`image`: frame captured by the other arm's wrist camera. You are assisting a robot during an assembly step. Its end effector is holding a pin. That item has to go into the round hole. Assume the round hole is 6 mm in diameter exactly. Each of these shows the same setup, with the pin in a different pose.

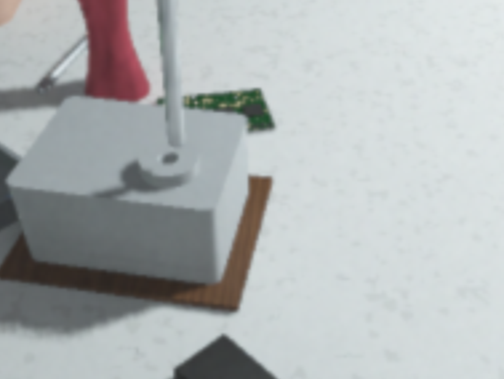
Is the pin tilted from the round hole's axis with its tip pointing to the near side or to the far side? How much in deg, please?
Far side, 2°
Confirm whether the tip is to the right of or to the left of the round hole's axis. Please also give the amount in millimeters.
Right, 3.1 mm
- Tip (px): (176, 146)
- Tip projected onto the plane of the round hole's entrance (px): (178, 164)
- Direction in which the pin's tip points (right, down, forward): [-0.05, 0.68, 0.73]

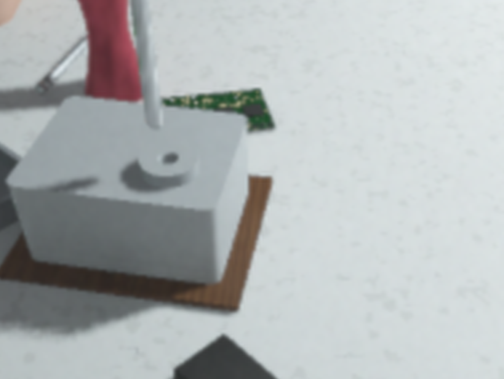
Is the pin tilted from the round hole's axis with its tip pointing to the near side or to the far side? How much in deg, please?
0°
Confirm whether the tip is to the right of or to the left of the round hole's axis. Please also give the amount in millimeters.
Left, 3.2 mm
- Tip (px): (155, 128)
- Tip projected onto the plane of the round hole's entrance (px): (158, 154)
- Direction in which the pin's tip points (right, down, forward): [-0.02, 0.71, 0.71]

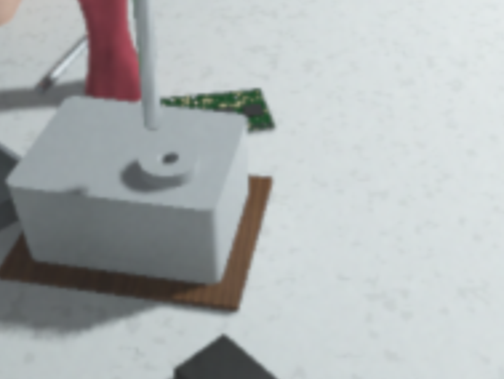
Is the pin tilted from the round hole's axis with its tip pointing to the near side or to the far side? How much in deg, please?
Far side, 2°
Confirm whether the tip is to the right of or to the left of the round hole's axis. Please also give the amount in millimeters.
Left, 3.9 mm
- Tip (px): (153, 129)
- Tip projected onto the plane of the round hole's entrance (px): (157, 161)
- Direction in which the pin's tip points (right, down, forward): [-0.07, 0.69, 0.72]

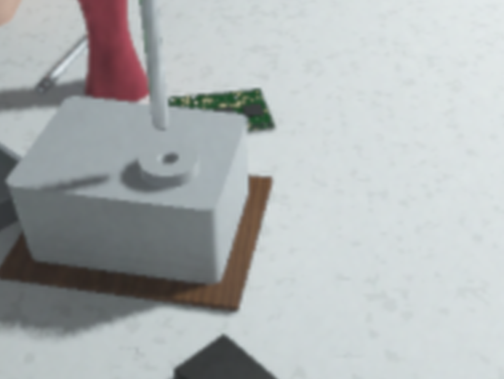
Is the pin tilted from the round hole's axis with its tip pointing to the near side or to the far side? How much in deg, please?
Near side, 2°
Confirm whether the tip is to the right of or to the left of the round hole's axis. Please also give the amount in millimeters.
Left, 1.2 mm
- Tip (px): (161, 129)
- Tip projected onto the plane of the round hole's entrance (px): (164, 152)
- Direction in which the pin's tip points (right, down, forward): [-0.03, 0.74, 0.68]

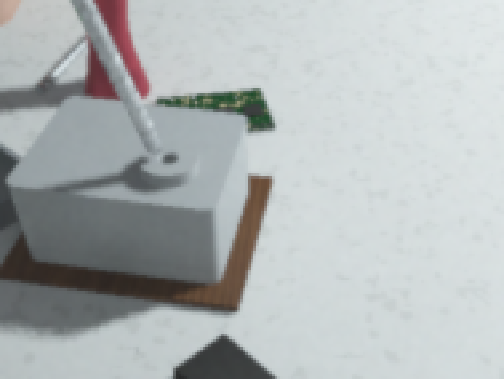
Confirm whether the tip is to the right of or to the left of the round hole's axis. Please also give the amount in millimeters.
Left, 3.6 mm
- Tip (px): (156, 152)
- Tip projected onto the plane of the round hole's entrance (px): (157, 158)
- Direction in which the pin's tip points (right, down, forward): [0.27, 0.68, 0.68]

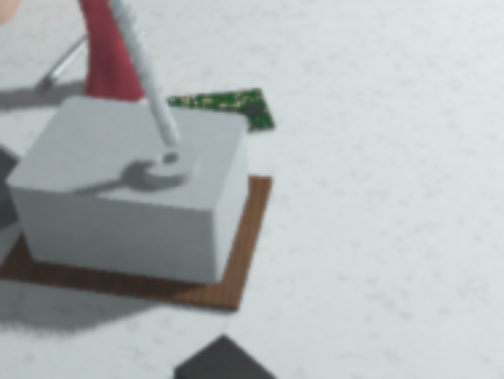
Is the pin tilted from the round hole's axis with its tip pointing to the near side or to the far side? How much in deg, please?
Far side, 5°
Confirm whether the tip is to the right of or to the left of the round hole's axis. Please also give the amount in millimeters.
Right, 2.2 mm
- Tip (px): (173, 145)
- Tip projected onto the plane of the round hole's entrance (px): (175, 158)
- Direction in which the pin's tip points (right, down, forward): [0.16, 0.61, 0.78]

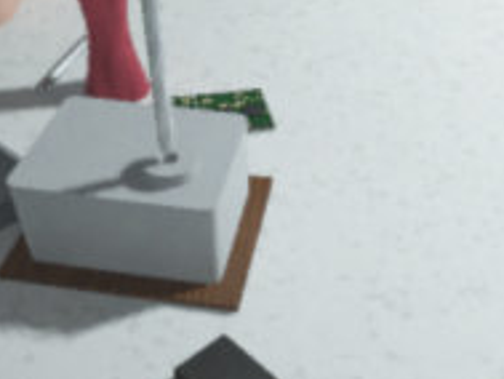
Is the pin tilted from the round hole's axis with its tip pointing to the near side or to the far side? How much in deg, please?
0°
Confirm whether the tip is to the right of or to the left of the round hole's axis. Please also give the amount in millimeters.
0.0 mm
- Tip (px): (167, 152)
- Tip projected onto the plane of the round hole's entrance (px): (168, 158)
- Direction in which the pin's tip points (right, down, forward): [-0.02, 0.71, 0.71]

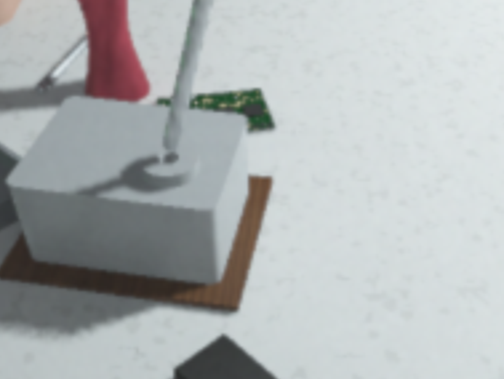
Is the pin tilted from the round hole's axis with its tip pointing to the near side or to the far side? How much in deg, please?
Far side, 8°
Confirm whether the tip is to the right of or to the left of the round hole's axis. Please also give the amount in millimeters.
Right, 0.6 mm
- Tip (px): (169, 149)
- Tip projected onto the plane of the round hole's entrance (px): (169, 155)
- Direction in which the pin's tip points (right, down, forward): [-0.29, 0.61, 0.73]
